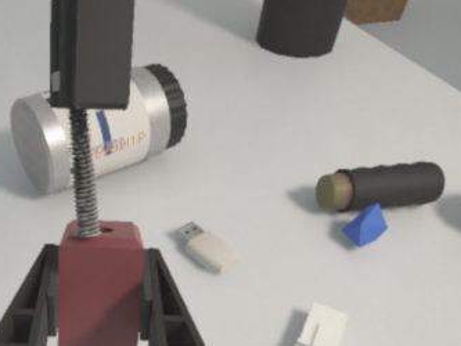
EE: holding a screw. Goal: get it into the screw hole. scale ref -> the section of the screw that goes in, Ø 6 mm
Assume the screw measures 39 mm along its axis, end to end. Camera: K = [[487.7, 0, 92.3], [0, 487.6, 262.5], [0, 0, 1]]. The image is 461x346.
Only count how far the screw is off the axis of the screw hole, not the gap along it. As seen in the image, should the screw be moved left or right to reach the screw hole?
Right
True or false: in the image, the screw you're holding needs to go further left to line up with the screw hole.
False
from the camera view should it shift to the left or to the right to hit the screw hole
to the right
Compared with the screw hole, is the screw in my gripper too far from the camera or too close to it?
It's too close to the camera.
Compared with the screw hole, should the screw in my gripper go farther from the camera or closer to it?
It should go farther from the camera.
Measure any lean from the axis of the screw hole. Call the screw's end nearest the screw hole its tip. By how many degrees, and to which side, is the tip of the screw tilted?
7° to the right
